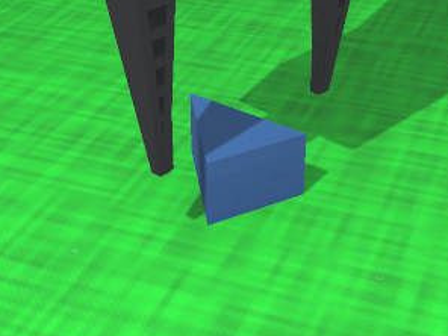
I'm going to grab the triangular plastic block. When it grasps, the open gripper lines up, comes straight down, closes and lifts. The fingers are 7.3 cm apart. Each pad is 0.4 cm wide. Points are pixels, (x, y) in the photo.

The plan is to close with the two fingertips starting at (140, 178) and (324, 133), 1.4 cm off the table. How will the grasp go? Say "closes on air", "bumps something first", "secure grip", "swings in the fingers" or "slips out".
secure grip
